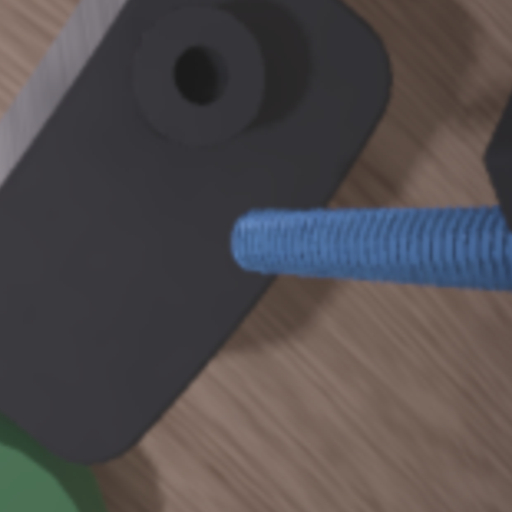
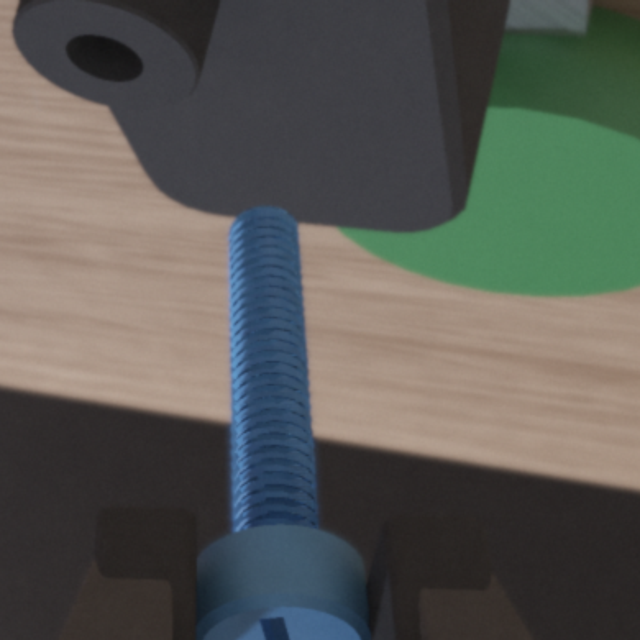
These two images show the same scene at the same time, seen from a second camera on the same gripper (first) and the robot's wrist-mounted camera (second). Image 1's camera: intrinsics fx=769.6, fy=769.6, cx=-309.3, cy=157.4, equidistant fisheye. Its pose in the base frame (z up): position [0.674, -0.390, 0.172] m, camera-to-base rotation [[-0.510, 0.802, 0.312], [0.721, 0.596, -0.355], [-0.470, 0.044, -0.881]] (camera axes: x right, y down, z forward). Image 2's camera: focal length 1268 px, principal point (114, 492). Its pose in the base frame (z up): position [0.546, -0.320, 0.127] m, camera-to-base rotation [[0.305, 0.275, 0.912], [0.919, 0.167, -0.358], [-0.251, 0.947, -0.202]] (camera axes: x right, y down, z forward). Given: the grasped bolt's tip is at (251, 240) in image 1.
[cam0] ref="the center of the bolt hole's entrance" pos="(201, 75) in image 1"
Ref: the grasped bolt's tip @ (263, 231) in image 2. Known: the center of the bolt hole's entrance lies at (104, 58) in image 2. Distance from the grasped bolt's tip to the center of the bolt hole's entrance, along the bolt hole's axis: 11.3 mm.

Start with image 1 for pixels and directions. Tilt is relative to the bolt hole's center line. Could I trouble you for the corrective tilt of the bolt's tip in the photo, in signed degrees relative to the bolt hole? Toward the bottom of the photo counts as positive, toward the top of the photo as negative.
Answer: -7°
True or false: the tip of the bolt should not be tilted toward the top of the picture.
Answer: False
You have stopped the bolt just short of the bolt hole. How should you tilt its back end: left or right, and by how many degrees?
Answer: Left, 27°
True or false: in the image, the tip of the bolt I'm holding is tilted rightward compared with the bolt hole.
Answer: False
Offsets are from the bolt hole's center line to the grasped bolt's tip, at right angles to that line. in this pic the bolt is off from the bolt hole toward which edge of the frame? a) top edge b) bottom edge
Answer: b
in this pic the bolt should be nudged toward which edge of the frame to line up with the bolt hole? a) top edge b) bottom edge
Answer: a
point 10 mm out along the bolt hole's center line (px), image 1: (213, 70)
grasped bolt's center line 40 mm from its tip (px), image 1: (499, 248)
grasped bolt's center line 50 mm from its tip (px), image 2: (279, 611)
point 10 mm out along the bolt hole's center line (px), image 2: (80, 141)
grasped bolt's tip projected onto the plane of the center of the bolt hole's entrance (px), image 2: (286, 140)
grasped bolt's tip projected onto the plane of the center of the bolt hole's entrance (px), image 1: (235, 228)
